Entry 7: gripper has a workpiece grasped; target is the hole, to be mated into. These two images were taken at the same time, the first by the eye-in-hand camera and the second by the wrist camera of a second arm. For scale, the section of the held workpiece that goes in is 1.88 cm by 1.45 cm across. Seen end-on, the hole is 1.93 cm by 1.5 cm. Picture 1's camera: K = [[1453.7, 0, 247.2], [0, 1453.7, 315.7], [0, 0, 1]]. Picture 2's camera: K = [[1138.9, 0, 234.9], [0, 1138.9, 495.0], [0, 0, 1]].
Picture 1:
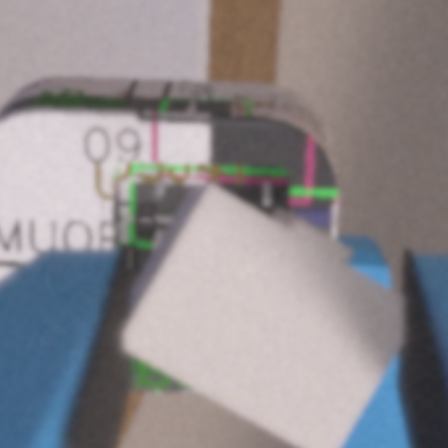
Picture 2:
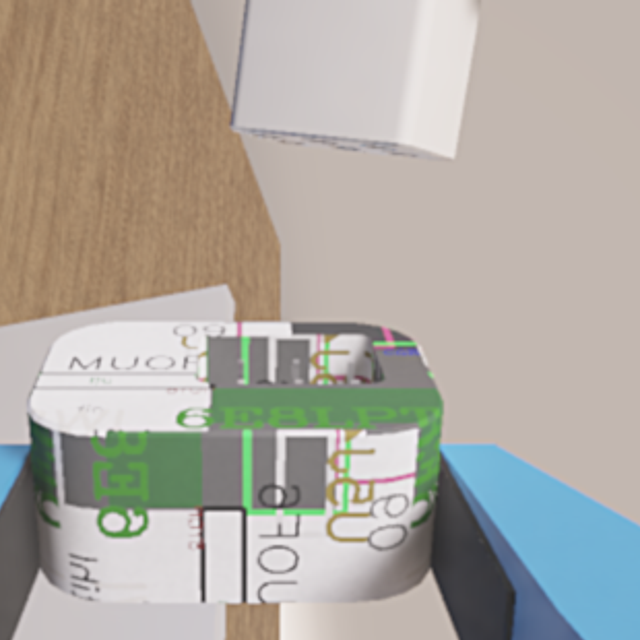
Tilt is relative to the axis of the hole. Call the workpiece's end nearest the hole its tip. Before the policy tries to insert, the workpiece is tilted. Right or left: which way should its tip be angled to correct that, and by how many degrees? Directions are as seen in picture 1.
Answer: Right, 6.4 degrees
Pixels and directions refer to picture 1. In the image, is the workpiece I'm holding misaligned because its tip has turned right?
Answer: No
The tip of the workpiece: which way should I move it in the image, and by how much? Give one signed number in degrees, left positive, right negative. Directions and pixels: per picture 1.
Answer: -6.4°
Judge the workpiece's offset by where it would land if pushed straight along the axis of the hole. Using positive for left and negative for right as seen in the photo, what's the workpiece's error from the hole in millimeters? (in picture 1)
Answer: -4.9 mm
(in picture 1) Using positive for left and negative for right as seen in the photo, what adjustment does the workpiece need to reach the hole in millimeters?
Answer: +4.9 mm
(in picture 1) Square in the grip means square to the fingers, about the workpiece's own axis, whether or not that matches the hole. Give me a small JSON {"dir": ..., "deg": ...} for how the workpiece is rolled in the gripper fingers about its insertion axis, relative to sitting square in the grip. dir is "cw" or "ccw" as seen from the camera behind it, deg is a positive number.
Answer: {"dir": "cw", "deg": 29.9}
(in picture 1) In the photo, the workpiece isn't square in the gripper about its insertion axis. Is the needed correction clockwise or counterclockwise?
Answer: Counterclockwise
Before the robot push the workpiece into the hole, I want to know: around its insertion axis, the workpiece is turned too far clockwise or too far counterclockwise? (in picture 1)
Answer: Too far clockwise
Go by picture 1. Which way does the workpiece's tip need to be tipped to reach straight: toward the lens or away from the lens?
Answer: Toward the lens, by 13.0°.
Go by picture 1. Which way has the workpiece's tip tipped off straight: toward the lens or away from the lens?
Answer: Away from the lens, by 13.0°.
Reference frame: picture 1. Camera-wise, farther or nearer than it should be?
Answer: Nearer
